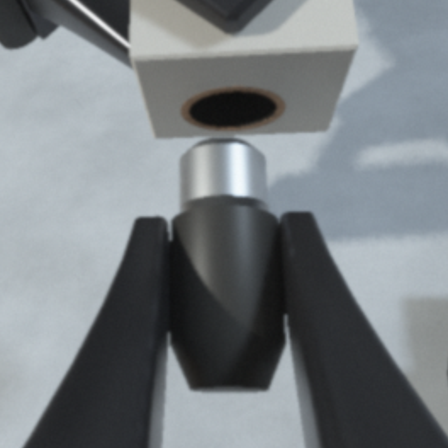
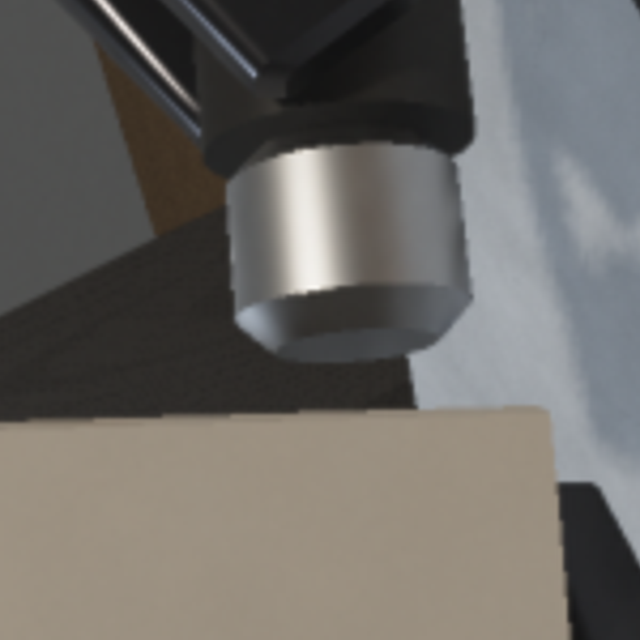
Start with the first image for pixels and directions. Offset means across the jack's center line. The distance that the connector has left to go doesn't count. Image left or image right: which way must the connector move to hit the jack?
Image right
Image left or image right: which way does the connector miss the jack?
Image left
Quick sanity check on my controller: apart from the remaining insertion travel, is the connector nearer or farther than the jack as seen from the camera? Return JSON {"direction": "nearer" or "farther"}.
{"direction": "farther"}
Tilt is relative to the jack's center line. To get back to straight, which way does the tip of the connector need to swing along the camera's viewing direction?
Toward the camera
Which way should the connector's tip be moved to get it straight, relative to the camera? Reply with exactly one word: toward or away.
toward
